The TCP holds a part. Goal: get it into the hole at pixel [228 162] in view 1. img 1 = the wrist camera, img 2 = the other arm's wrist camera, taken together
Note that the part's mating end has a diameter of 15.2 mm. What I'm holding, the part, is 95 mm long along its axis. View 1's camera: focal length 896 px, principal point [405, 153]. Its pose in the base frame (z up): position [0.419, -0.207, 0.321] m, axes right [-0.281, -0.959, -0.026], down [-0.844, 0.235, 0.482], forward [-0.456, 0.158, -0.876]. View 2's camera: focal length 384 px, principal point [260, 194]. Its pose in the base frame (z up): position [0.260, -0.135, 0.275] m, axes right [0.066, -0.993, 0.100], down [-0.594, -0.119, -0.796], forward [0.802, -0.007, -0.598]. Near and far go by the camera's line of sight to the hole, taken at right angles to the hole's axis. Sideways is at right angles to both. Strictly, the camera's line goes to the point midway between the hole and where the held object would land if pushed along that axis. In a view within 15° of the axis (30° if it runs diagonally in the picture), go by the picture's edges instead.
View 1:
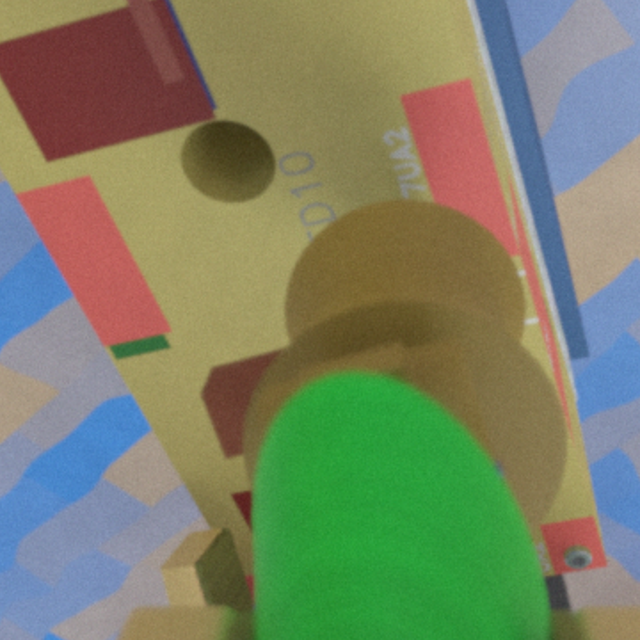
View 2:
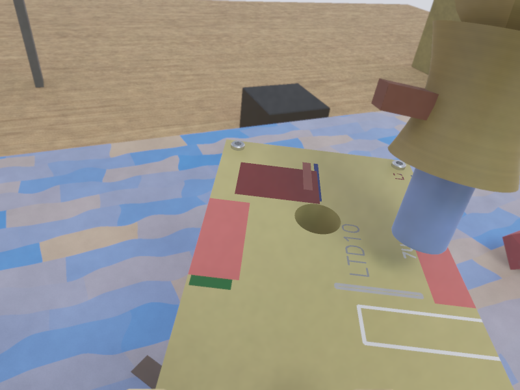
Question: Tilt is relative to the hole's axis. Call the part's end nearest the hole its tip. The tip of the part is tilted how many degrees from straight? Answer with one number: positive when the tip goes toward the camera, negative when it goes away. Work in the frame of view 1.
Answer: -14°

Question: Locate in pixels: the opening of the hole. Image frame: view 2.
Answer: [317, 218]

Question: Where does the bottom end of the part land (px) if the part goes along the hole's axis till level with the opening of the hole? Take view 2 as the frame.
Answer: [405, 266]

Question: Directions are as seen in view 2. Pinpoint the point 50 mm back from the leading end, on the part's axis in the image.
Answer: [498, 53]

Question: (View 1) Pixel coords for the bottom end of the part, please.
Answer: [405, 252]

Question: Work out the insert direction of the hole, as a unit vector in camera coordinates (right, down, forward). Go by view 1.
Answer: [0.03, -0.48, 0.88]

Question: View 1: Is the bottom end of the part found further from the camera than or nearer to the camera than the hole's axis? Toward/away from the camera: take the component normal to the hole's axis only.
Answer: Further

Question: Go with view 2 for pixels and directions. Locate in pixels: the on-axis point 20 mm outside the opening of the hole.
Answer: [330, 167]

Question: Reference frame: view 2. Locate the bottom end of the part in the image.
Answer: [417, 239]

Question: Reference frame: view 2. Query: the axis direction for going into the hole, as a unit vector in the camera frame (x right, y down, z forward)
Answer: [-0.10, 0.80, 0.60]

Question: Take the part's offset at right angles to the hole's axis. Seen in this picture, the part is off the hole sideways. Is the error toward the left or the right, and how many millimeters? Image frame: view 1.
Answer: Toward the right, 30.5 mm

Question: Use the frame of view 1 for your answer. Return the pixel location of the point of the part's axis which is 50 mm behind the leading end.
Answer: [405, 429]

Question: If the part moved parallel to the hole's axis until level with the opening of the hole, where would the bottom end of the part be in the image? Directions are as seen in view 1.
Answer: [406, 215]
